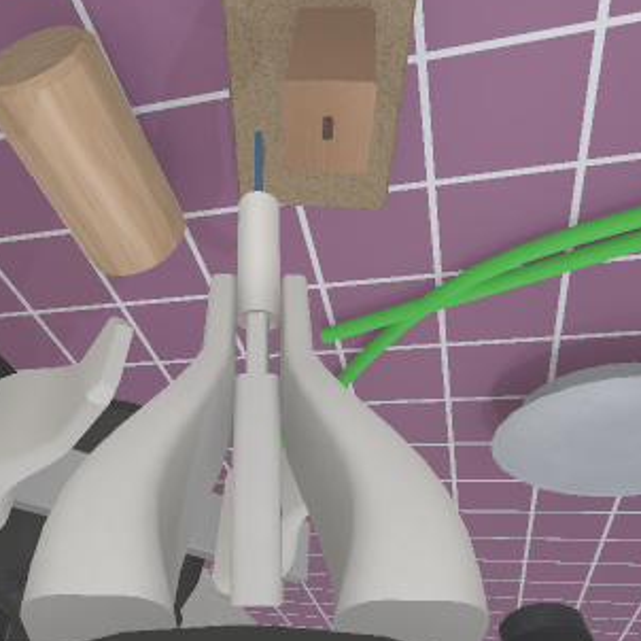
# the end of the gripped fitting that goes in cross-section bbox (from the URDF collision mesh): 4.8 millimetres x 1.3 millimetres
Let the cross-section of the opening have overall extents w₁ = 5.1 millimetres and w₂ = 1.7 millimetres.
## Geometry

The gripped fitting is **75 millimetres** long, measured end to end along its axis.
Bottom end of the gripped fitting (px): (259, 139)
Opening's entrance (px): (327, 129)
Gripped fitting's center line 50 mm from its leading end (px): (257, 415)
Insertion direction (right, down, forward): [0.12, -0.76, 0.64]
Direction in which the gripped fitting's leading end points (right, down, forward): [0.01, -0.92, 0.40]
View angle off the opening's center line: 34 degrees
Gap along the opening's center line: 3.7 mm
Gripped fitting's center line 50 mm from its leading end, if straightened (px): (215, 372)
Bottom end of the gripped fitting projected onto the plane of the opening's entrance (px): (261, 127)
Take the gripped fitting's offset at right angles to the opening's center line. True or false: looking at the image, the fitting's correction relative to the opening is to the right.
True
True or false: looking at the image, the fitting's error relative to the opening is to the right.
False
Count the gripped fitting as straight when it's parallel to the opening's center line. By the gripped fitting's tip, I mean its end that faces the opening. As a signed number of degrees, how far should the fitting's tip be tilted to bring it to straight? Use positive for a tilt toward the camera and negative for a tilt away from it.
-16°
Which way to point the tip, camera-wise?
Away from the camera.
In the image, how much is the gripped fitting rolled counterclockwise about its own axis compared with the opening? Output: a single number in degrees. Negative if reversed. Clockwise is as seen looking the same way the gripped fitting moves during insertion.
2
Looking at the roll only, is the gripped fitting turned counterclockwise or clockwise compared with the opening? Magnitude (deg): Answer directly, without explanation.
Counterclockwise, 2 degrees
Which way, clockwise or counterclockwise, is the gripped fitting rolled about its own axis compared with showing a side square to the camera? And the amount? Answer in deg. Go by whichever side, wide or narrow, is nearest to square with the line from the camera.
Counterclockwise, 5 degrees
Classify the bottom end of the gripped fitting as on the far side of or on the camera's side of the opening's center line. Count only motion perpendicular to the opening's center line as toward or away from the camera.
Far side
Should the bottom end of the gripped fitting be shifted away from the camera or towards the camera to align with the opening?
Towards
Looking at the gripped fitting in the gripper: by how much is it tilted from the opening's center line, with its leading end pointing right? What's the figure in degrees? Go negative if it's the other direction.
-7
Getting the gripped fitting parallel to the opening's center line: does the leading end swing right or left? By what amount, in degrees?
Right, 7 degrees
